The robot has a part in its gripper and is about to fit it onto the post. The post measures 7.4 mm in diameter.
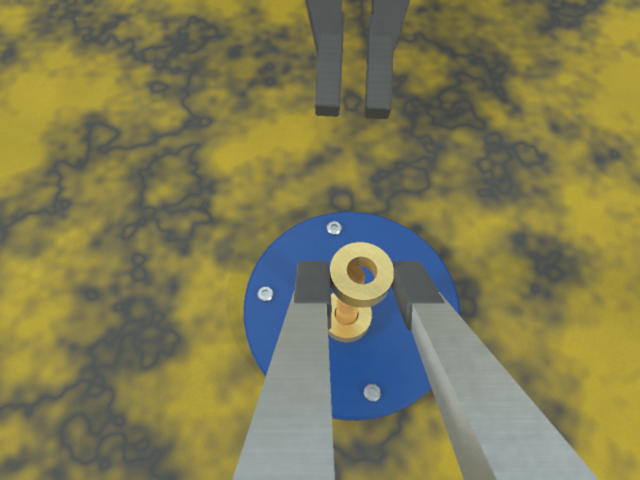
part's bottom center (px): [359, 279]
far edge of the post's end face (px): [354, 264]
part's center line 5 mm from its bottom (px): [361, 271]
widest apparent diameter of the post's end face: 25 px
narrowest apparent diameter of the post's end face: 23 px
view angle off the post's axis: 23°
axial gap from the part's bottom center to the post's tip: 4.2 mm
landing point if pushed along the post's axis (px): [358, 284]
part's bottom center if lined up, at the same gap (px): [353, 270]
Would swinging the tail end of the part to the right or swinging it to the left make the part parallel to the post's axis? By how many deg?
left, 2°
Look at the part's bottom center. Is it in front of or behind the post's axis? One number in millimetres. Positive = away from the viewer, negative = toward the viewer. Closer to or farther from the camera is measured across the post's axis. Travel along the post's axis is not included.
-2.4
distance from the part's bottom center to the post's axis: 3.3 mm
